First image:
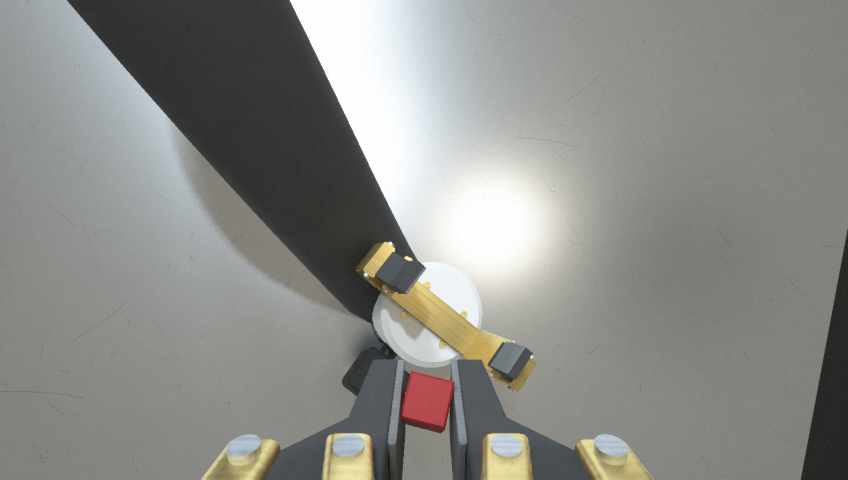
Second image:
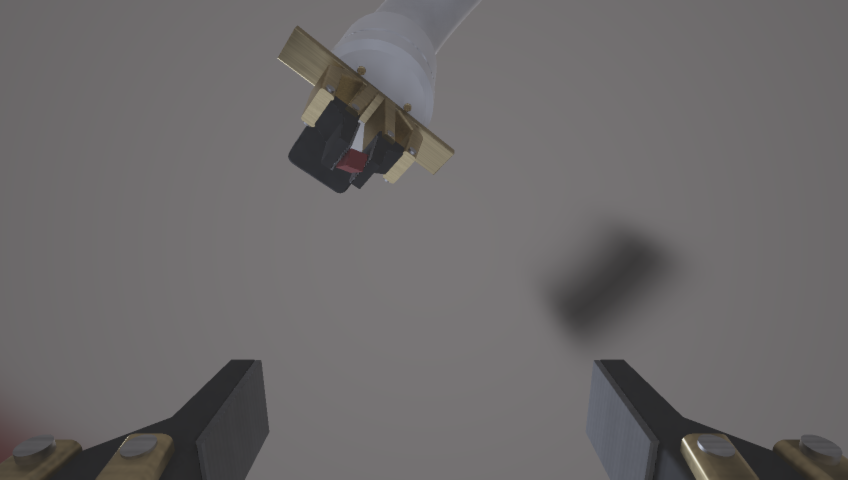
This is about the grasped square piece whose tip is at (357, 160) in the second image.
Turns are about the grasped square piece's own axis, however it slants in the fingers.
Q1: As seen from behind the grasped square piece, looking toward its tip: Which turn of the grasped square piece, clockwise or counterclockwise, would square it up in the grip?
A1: counterclockwise
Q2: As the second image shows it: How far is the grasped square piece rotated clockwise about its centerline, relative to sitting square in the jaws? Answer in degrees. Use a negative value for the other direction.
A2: -13.6
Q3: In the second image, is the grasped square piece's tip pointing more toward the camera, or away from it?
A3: toward
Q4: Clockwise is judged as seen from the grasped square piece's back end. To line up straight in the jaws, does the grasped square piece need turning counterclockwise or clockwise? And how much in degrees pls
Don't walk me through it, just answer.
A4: counterclockwise, 13.6°
